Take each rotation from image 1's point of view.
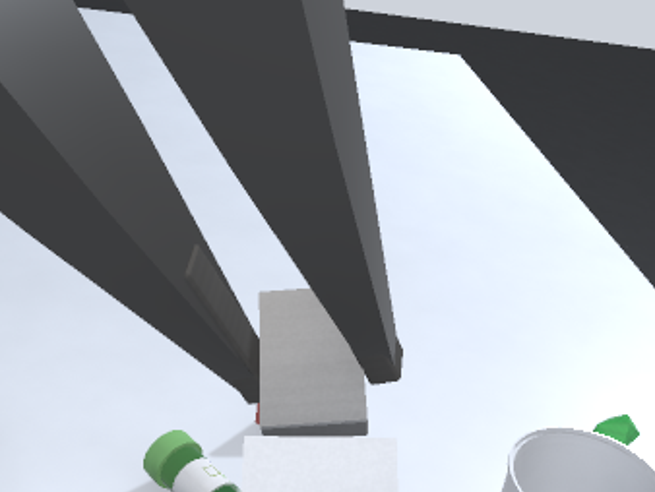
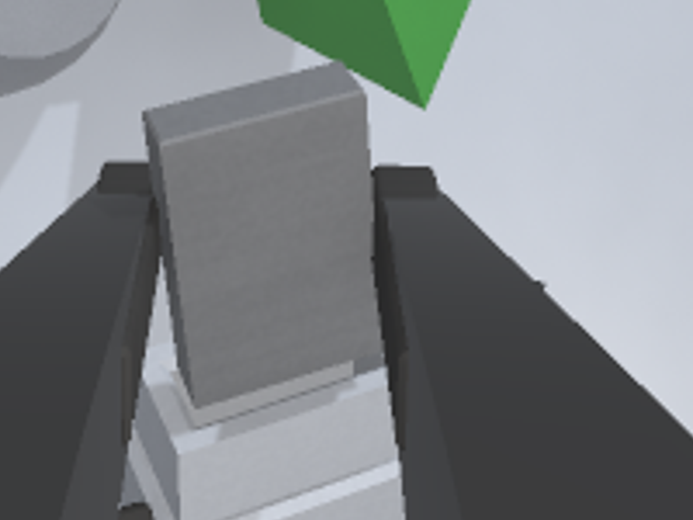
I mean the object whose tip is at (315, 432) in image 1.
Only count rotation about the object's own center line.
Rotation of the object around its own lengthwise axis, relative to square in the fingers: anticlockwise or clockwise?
Clockwise
